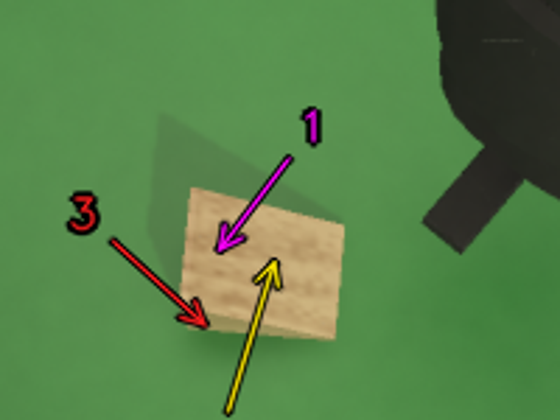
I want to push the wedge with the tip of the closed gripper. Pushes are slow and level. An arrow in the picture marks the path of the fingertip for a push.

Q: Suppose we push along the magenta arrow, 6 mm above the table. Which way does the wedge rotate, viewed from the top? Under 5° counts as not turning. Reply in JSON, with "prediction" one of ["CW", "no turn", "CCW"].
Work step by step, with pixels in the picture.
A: The push goes from [288, 158] to [220, 249].
In the picture, it goes mostly down.
The center of mass is at [245, 268].
The push's line passes left of the center of mass.
Pushing down, left of the center of mass, turns it counterclockwise.
Answer: {"prediction": "CCW"}
